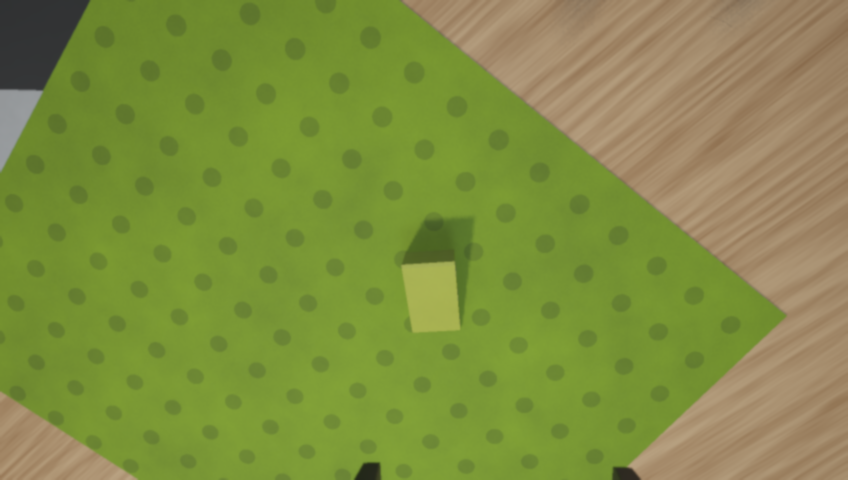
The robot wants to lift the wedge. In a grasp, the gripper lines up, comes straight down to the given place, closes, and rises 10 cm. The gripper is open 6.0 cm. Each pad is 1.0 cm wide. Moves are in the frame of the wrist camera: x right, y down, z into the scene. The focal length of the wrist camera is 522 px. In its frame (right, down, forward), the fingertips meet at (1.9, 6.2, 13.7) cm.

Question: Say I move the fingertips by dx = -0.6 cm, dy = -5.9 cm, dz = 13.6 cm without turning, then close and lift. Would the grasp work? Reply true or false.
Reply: false
